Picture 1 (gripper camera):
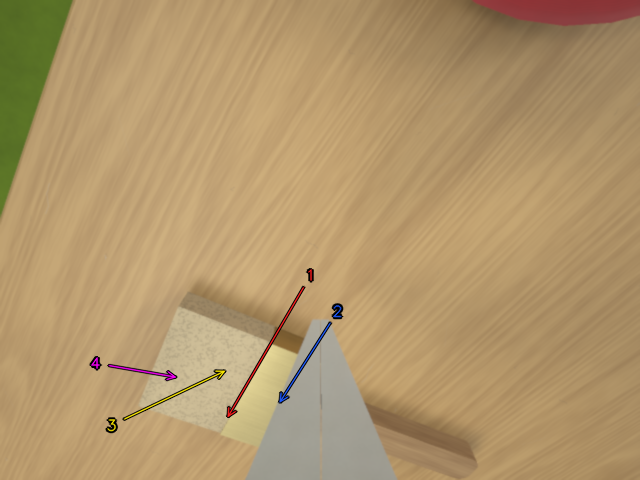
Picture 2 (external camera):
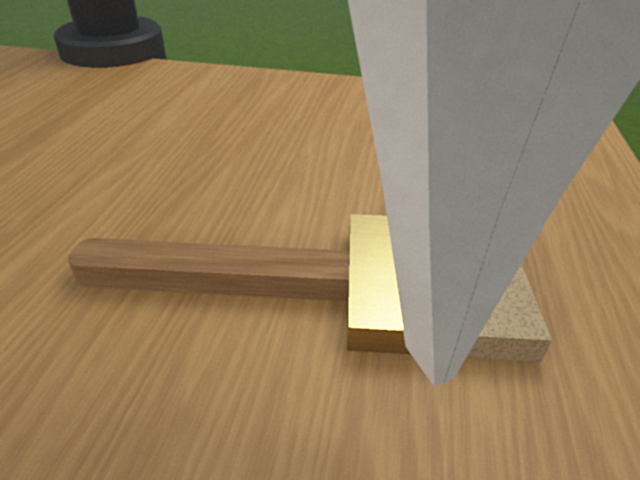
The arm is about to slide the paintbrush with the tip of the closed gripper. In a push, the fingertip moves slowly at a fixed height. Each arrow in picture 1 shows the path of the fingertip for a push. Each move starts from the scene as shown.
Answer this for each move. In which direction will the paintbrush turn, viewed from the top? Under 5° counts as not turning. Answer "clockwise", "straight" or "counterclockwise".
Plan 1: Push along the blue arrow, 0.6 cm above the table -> straight
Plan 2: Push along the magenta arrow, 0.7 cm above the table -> straight
